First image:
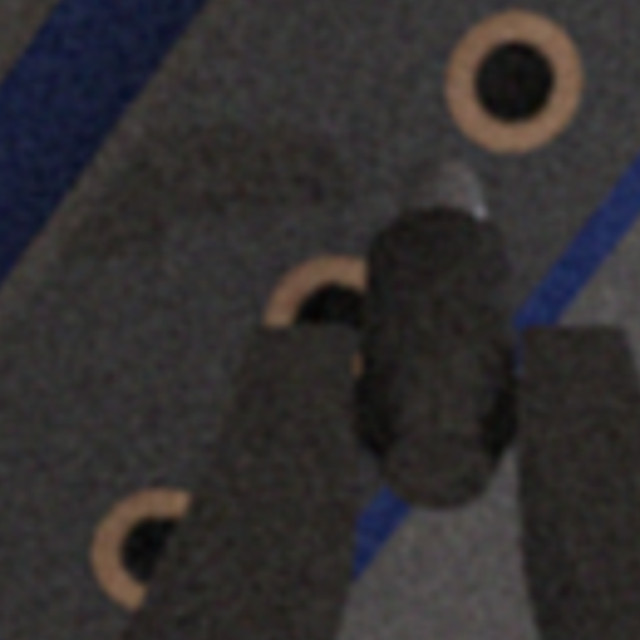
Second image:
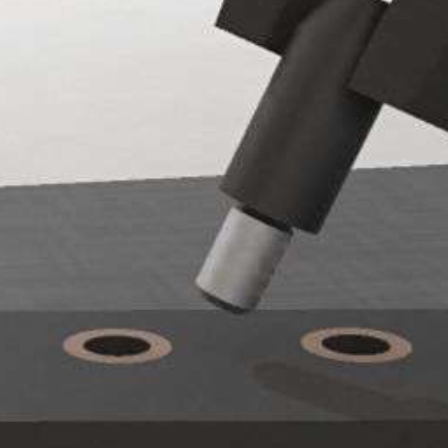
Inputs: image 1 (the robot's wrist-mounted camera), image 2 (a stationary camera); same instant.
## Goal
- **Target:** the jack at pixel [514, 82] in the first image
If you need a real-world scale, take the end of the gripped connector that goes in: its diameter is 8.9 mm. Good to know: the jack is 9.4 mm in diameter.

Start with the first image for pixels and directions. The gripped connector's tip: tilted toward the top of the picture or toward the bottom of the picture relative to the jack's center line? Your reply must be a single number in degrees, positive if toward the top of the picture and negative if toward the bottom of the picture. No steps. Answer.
+21

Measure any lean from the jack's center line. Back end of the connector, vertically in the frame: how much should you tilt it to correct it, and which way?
21°, up

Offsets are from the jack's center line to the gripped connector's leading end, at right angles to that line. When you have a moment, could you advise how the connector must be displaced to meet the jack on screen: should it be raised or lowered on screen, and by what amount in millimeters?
Raised, 10 mm

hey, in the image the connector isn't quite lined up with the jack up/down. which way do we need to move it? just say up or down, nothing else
up

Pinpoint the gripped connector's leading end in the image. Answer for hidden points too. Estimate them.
[438, 188]

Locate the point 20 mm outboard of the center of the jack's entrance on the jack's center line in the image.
[566, 113]

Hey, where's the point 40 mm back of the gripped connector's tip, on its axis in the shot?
[438, 440]

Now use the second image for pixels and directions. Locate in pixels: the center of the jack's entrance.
[117, 345]

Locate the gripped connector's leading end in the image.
[221, 304]

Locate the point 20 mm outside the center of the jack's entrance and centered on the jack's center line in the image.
[120, 204]

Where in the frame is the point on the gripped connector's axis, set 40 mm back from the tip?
[359, 26]

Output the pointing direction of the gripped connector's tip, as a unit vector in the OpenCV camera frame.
[-0.40, 0.87, 0.28]

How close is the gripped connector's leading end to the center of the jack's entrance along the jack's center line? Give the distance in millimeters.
6 mm

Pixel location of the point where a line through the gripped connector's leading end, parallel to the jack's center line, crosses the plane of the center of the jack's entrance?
[219, 349]

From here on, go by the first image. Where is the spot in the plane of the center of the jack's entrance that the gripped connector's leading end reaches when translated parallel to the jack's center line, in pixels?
[425, 176]

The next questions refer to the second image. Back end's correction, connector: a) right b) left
b

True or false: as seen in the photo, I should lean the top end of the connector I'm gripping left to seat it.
True
